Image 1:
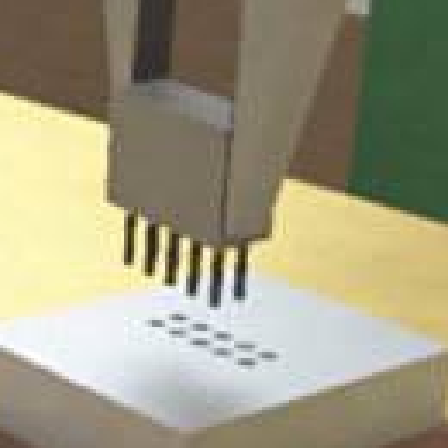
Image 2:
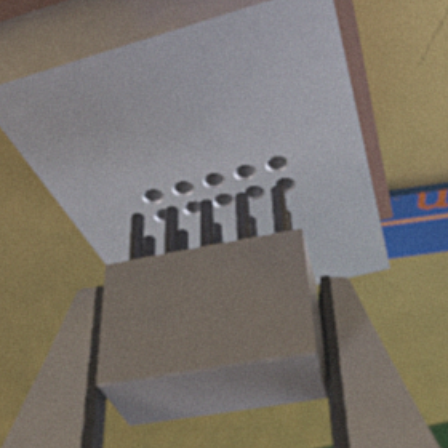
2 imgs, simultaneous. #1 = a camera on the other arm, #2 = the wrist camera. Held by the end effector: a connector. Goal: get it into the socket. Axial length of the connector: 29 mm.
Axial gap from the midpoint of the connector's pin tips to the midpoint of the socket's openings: 11.0 mm
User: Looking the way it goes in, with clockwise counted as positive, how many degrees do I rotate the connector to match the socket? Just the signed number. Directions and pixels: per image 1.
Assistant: -3
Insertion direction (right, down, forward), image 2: [-0.06, -0.85, 0.53]
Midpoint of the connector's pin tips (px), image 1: (182, 281)
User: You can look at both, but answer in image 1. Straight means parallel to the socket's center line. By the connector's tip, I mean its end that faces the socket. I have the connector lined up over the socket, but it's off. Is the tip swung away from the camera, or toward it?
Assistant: Away from the camera.
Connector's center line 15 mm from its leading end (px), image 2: (213, 300)
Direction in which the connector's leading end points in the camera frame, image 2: [-0.02, -0.82, 0.57]
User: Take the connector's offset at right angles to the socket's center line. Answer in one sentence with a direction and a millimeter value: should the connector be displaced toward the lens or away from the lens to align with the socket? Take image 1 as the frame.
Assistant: It should be displaced 5.1 mm away from the lens.
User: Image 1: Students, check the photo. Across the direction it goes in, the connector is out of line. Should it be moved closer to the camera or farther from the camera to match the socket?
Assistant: Farther
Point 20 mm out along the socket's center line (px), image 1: (223, 220)
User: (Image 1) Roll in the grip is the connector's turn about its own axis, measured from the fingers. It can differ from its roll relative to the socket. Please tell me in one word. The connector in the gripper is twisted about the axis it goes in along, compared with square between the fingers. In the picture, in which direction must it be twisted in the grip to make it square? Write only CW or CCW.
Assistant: CW
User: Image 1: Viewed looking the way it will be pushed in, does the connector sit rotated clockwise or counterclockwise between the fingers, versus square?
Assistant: counterclockwise
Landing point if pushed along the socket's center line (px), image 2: (207, 159)
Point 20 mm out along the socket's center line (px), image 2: (227, 295)
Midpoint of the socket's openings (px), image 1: (211, 339)
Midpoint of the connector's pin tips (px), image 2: (211, 215)
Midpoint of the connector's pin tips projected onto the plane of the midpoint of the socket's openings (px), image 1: (176, 347)
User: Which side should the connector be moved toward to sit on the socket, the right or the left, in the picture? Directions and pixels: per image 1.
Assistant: right
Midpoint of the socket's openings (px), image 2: (218, 190)
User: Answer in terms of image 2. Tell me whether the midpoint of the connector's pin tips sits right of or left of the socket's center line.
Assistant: Left
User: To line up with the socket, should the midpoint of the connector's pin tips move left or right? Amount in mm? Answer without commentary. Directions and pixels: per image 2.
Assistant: Right, 1.4 mm
